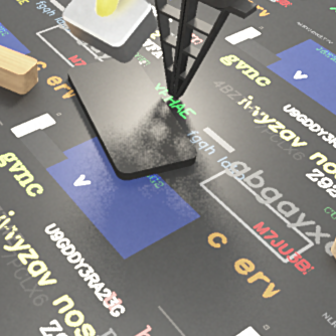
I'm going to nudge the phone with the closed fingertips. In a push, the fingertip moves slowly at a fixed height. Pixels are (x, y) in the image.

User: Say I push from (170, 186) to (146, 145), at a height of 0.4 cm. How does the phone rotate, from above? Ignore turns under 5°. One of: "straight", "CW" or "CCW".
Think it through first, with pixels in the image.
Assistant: In the image, it goes mostly up.
The center of mass is at (127, 112).
The push's line passes through the center of mass.
Pushing up, through the center of mass, slides it with almost no turn.
Answer: straight
